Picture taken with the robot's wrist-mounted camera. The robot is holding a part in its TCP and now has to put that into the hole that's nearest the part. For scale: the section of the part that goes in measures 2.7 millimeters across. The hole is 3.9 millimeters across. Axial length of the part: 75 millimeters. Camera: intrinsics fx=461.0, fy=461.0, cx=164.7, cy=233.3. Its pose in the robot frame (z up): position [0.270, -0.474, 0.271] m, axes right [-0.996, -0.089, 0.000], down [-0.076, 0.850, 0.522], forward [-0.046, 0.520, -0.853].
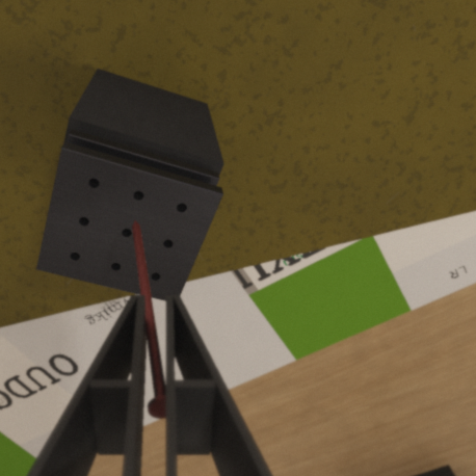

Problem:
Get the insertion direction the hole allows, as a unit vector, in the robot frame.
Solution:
[0.00, 0.00, -1.00]
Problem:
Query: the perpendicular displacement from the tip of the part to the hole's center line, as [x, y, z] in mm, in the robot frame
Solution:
[-0.1, 1.2, 0.0]
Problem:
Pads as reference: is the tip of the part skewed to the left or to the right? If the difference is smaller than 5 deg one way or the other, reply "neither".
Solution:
left
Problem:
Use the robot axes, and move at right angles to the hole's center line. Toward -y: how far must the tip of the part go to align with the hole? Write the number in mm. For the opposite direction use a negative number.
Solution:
-1.2
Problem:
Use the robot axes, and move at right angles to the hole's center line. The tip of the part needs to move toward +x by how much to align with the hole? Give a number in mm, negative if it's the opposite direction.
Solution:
-0.1
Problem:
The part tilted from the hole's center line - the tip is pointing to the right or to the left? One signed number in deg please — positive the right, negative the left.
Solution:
-7
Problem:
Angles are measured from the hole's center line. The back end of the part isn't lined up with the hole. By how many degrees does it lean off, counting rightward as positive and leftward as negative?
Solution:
+7°
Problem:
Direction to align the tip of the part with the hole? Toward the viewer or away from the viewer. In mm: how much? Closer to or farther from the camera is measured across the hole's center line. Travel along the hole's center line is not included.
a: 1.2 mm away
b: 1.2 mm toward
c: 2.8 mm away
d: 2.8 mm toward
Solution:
a
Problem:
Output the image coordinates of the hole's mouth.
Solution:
(138, 195)
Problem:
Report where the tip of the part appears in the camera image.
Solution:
(135, 220)
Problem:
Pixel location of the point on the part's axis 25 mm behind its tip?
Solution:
(141, 264)
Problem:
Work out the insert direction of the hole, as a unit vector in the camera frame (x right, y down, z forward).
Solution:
[0.00, -0.52, 0.85]
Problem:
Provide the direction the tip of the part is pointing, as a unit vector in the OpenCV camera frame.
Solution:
[-0.13, -0.52, 0.84]
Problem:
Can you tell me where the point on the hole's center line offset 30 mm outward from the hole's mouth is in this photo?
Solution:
(133, 238)
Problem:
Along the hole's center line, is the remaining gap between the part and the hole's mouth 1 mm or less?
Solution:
no
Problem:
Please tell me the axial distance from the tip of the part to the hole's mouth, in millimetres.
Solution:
21.2
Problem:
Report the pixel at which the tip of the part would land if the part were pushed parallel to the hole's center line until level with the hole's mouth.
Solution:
(138, 192)
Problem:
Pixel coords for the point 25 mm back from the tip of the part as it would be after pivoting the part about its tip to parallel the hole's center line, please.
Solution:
(130, 264)
